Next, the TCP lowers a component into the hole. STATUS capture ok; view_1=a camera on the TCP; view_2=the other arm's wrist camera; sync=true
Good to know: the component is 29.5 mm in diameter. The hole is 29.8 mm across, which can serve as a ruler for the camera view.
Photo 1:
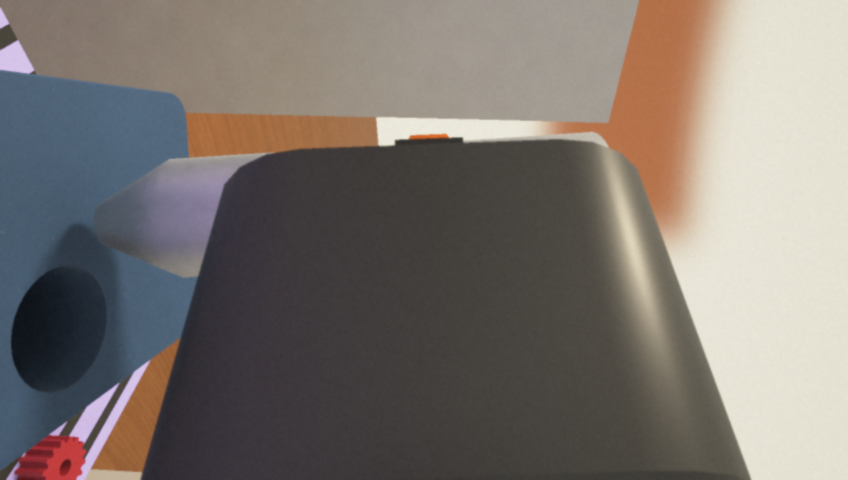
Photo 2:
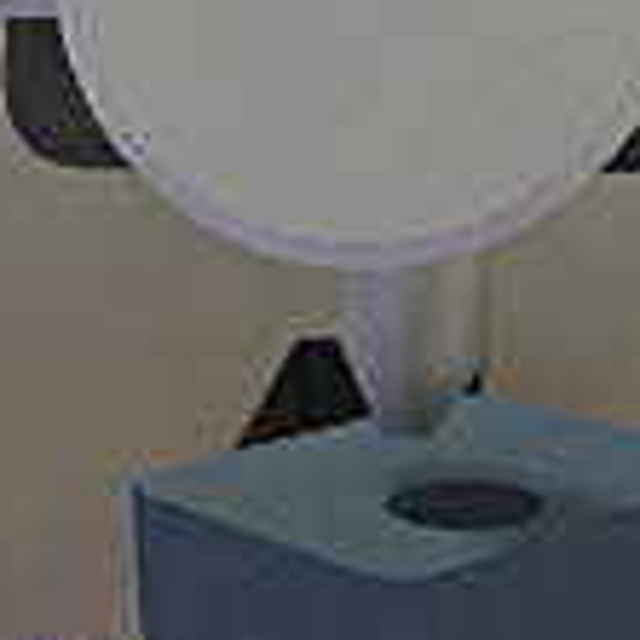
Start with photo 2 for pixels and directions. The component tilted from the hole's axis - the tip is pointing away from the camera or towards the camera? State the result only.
towards
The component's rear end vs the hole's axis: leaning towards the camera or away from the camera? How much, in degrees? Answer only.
away, 11°
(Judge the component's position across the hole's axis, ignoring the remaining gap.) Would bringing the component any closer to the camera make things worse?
No
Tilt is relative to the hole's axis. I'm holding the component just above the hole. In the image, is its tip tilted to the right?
No
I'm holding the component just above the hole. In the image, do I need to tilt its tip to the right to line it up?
Yes
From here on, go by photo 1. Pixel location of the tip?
(104, 224)
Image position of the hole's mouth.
(64, 327)
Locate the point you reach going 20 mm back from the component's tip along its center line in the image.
(190, 217)
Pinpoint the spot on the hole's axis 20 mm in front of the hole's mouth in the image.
(145, 331)
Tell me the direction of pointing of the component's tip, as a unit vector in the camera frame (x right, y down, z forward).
[-0.99, 0.09, -0.13]
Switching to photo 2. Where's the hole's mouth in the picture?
(464, 504)
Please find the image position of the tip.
(407, 435)
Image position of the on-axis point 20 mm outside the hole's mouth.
(464, 398)
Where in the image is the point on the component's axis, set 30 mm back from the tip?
(420, 281)
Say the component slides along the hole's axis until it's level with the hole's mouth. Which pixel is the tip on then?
(407, 469)
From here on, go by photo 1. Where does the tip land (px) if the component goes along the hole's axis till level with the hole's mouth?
(78, 223)
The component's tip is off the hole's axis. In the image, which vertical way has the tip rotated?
Down
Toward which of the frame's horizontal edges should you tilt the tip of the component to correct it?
Toward the top edge
